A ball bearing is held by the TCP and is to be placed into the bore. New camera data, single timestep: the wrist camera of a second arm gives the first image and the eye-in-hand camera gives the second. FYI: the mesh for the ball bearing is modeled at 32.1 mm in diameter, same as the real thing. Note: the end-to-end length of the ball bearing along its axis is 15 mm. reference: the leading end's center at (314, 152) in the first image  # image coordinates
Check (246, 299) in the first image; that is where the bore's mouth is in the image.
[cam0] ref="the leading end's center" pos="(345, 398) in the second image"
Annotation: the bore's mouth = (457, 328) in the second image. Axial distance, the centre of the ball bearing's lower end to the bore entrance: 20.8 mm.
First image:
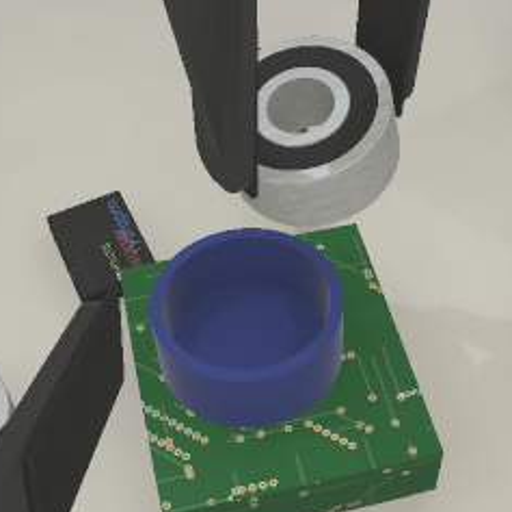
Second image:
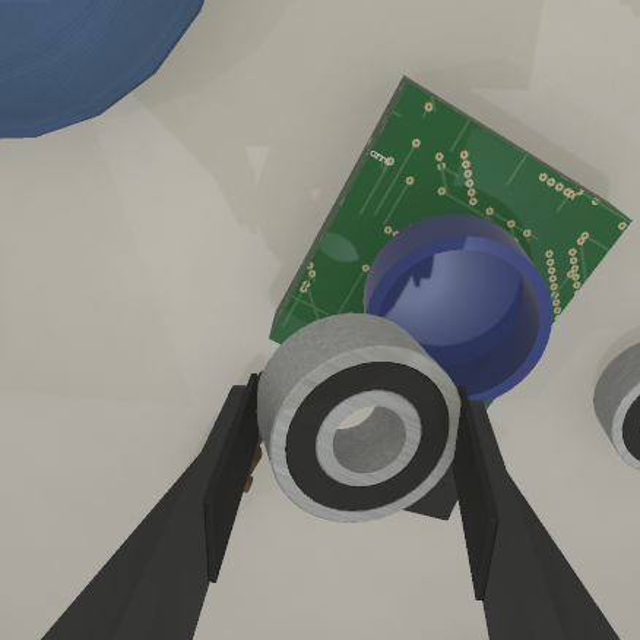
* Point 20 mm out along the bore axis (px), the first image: (239, 227)
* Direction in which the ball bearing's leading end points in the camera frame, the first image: [0.17, 0.41, 0.89]
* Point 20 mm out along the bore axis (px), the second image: (472, 375)
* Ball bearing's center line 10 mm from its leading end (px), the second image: (361, 425)
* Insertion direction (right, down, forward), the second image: [0.02, -0.49, 0.87]
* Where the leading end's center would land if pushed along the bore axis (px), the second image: (346, 347)
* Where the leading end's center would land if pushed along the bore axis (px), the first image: (315, 228)

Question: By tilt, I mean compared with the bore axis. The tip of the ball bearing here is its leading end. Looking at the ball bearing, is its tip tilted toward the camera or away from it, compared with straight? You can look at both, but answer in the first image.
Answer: away

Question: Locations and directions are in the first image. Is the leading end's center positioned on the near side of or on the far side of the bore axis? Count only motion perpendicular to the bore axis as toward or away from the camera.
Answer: Far side

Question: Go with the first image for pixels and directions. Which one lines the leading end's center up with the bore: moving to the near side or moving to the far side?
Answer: Near side

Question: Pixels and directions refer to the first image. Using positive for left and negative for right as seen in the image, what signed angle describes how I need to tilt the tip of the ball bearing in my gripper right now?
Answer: 10°

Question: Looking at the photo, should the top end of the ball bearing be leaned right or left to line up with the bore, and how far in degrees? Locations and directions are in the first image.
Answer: Right, 10°
